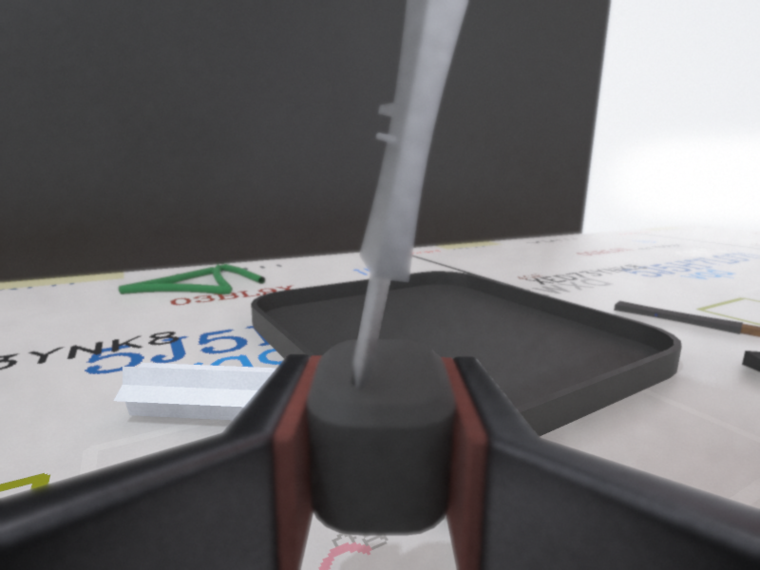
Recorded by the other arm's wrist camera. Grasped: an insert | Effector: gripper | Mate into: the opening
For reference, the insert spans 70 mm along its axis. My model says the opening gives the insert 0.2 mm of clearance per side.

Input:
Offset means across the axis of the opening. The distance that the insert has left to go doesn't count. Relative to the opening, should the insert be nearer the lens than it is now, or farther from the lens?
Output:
Farther

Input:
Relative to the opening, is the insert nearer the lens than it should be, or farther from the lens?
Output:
Nearer

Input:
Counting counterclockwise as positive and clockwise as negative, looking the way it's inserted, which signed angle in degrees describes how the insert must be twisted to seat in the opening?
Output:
-13°

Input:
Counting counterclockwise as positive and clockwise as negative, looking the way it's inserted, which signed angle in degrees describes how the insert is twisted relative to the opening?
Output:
13°

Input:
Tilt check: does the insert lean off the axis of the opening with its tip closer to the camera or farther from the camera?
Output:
farther

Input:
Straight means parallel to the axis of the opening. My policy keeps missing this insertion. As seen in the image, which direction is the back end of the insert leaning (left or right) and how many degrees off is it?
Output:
Right, 10 degrees
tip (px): x=358, y=385
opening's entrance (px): x=359, y=376
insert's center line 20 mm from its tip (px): x=392, y=216
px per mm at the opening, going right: 8.2

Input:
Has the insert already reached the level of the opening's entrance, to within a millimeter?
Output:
yes
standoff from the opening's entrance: 0.4 mm
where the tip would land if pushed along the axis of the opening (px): x=358, y=388
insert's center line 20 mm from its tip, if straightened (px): x=358, y=212
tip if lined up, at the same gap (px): x=359, y=373
